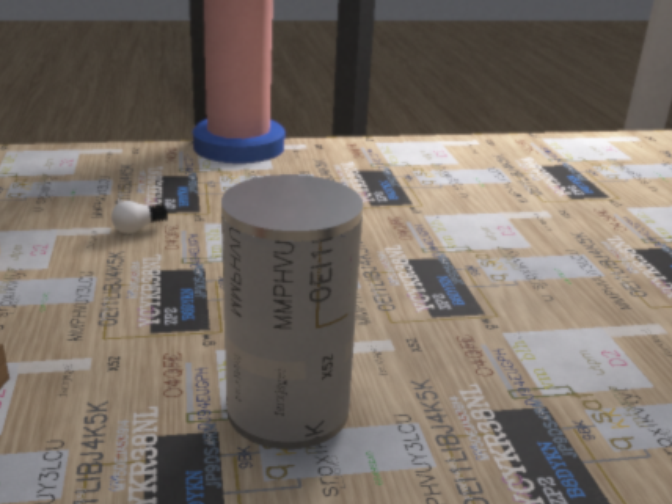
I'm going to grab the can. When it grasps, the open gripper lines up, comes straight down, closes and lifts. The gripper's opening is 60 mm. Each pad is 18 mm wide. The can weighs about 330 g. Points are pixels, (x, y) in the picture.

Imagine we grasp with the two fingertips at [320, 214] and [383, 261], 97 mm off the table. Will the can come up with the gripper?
No
